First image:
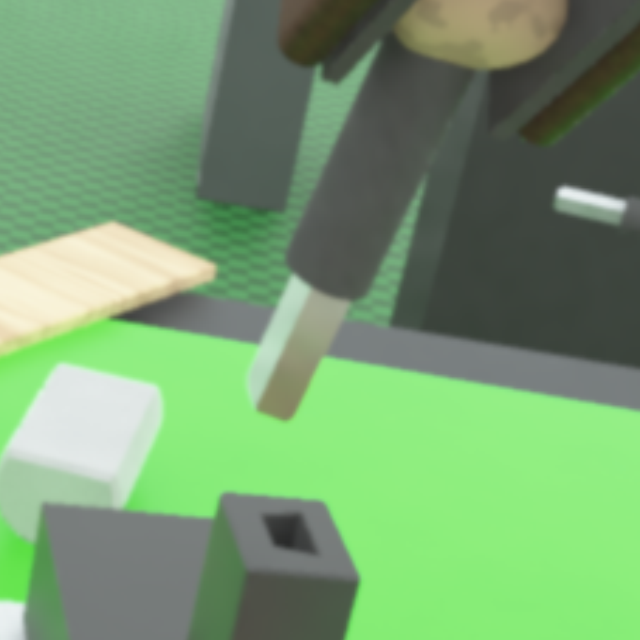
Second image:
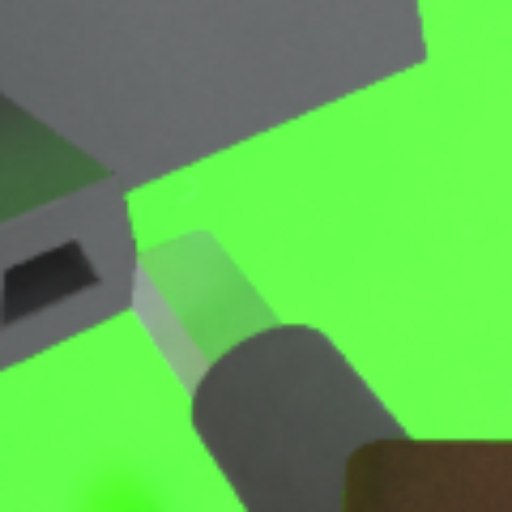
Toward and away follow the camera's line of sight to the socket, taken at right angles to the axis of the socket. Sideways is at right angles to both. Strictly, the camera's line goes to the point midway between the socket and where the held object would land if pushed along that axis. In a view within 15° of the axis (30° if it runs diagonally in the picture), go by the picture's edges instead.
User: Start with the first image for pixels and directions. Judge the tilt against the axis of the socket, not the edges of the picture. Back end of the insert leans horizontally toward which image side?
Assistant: Right
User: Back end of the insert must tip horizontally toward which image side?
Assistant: Left
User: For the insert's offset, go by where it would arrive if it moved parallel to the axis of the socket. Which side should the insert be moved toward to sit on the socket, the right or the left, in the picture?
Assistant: right
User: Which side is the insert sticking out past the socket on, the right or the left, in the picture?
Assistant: left
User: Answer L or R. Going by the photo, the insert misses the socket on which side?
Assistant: L
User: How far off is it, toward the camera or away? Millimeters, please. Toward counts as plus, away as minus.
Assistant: -5.3 mm
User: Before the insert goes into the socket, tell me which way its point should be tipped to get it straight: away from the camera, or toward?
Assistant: Toward
